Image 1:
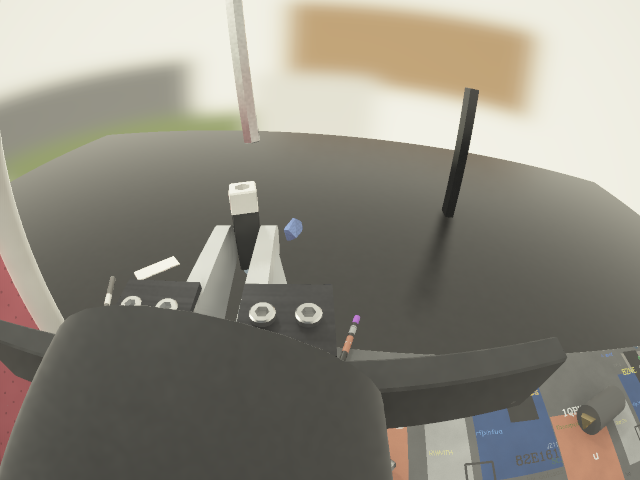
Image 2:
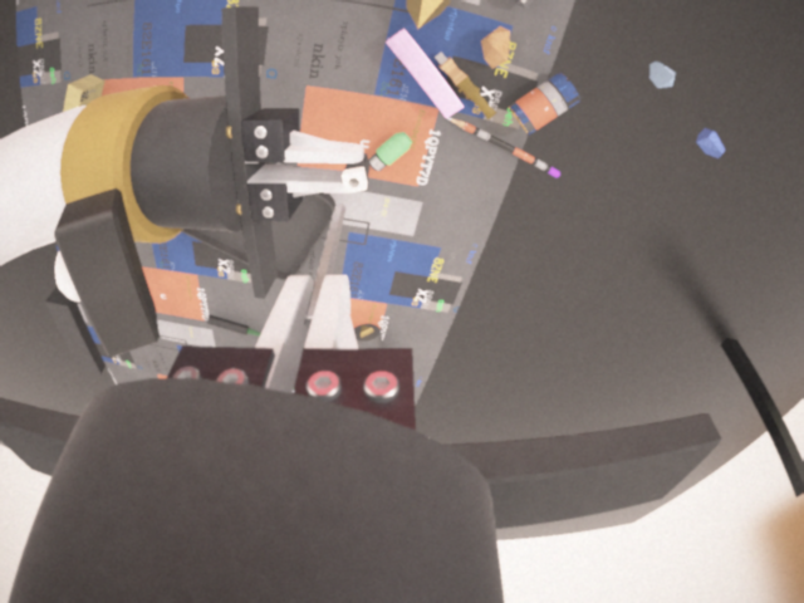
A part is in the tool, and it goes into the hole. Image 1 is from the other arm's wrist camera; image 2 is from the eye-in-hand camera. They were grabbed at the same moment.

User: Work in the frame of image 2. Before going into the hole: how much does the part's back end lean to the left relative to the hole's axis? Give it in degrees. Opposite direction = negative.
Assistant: -1
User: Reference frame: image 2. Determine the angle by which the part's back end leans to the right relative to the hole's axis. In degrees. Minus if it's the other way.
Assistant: +1
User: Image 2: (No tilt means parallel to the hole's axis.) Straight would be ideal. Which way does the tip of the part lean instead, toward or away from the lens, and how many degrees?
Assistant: Away from the lens, 5°
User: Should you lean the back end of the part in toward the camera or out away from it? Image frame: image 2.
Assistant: away
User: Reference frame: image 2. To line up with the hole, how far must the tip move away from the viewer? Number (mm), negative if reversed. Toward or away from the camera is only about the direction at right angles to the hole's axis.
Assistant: -5.1
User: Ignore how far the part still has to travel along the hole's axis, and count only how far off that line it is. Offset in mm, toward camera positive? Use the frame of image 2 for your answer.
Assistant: -5.1 mm
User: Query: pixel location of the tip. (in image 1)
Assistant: (252, 142)
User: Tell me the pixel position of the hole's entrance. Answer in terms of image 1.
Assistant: (242, 186)
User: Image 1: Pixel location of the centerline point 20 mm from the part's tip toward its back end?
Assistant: (240, 57)
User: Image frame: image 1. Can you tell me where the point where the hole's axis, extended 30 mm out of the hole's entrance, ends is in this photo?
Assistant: (231, 69)
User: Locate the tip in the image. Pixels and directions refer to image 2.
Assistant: (340, 208)
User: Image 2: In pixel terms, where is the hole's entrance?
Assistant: (353, 182)
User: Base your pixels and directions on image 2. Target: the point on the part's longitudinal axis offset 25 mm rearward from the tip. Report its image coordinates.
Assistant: (332, 239)
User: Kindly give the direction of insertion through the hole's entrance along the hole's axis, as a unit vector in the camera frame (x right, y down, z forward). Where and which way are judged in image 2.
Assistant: [-0.01, -0.63, 0.78]
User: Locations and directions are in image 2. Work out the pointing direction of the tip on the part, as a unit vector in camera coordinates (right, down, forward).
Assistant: [-0.05, -0.56, 0.82]
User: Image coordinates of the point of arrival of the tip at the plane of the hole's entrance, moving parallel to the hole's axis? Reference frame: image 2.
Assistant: (344, 193)
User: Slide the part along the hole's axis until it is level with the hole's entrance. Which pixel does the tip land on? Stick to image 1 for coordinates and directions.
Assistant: (256, 191)
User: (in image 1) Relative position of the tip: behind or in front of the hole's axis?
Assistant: in front
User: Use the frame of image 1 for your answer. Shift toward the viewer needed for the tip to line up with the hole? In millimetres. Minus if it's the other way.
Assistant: -4.3
